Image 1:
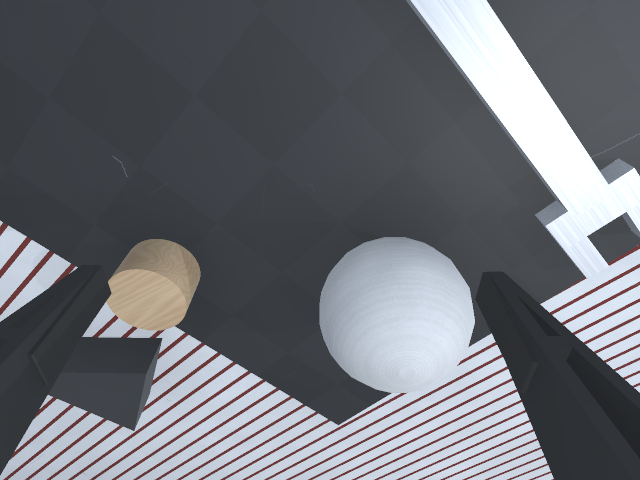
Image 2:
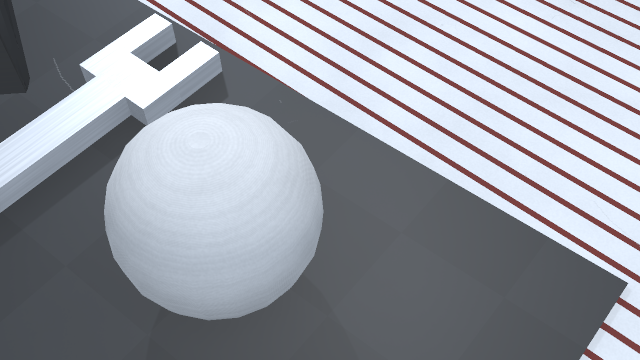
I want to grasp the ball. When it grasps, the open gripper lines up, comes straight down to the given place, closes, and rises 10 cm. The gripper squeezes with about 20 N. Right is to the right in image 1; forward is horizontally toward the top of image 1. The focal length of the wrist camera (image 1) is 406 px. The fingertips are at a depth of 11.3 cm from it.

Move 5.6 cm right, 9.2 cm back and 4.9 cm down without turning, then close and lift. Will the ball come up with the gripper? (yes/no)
no
